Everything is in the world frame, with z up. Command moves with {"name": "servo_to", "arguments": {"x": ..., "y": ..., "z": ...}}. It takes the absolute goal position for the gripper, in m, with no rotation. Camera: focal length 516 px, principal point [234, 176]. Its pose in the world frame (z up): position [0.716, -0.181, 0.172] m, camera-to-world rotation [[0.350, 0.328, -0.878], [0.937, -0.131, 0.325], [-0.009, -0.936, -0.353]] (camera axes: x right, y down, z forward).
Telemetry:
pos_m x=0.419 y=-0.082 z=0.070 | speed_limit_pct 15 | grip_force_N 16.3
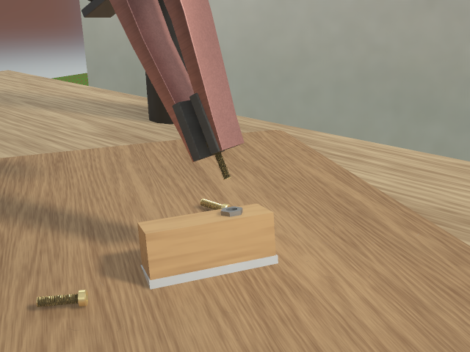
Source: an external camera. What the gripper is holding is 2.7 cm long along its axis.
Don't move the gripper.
{"name": "servo_to", "arguments": {"x": 0.419, "y": -0.082, "z": 0.070}}

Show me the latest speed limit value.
15%
